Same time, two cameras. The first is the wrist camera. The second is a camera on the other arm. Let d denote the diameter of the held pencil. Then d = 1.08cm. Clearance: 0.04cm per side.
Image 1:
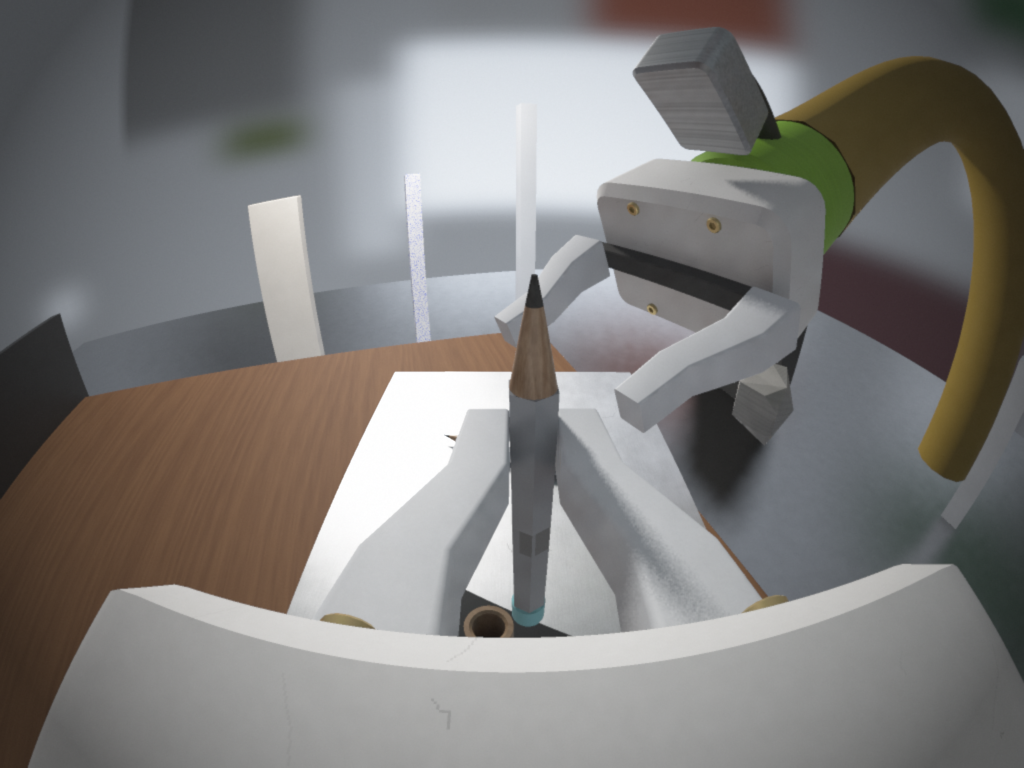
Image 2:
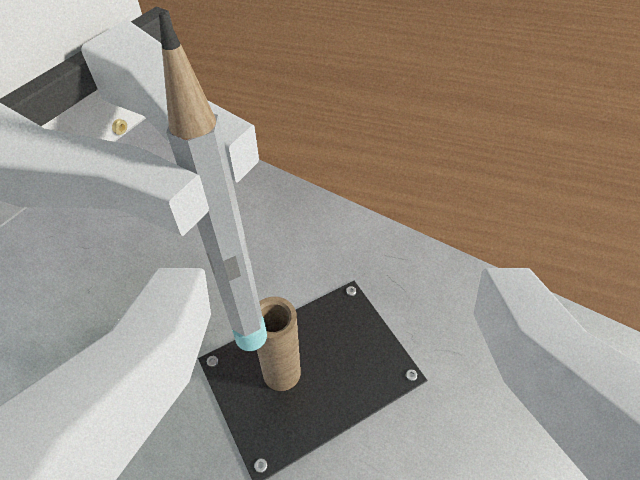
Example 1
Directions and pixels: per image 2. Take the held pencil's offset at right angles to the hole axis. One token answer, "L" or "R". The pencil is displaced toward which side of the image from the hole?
L
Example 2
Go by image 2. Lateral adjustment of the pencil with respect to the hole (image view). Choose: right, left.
Right
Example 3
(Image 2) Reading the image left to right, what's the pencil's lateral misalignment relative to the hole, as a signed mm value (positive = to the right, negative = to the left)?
-9 mm
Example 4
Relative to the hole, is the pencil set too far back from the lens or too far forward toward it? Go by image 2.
Too far forward toward the lens, 10 mm.
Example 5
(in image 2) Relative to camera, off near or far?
Near
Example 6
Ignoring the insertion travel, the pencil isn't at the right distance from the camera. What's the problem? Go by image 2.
It's too close to the camera.
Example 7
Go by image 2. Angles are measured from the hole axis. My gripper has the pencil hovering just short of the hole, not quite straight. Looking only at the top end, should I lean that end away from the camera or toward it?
Toward the camera.
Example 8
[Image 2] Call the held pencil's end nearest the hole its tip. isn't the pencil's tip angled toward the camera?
yes
